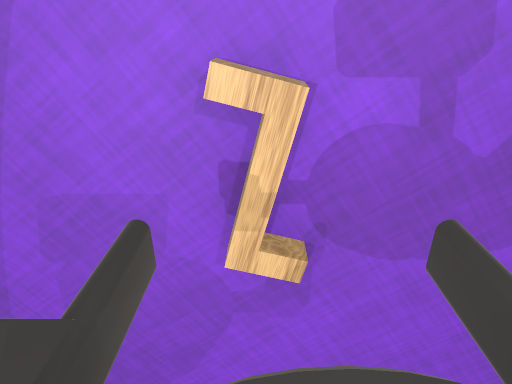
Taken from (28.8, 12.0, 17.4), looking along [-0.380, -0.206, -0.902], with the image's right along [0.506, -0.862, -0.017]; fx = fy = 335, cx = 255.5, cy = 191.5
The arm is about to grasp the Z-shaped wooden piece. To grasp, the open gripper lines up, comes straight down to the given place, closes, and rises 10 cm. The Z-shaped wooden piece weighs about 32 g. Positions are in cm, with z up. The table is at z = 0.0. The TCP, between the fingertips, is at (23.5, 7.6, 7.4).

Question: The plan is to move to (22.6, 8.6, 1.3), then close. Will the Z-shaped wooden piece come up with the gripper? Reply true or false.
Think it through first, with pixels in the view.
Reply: Open fingertips: (165, 182) and (349, 182)
Their height above the table: 1.3 cm
Way in: clear.
The fingers overlap it by 0.8 cm from their tips.
Width at the pads: 1.9 cm
Once gripped, the pads press on it head-on.
Weight: about 32 g
Center of mass: (261, 181), 0.0 cm horizontally from the middle of where it's gripped
The pads can hold that.
Answer: true

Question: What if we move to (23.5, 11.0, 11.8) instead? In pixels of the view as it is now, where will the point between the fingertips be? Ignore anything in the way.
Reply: (173, 294)

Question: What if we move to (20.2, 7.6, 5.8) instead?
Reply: (248, 277)

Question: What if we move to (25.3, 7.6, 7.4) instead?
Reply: (319, 206)

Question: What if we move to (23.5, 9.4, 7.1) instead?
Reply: (246, 218)

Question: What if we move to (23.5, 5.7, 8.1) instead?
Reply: (337, 279)

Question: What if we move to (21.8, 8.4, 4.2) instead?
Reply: (251, 222)

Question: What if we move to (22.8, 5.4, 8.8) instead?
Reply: (338, 309)
